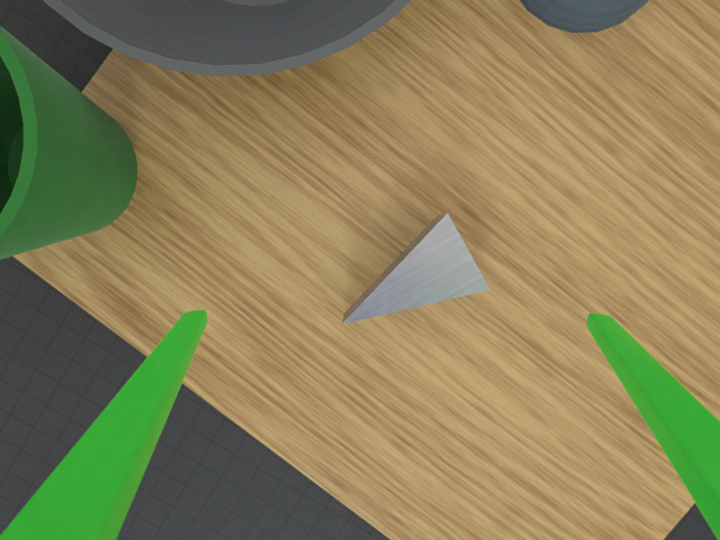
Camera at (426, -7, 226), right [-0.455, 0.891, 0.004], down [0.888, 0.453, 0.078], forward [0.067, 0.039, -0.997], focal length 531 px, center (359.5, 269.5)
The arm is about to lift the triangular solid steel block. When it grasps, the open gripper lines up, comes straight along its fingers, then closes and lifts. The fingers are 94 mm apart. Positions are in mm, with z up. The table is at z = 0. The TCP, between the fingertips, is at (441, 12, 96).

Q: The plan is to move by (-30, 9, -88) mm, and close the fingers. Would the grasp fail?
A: Yes.

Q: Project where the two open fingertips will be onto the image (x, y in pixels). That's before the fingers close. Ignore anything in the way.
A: (320, 226) and (550, 228)
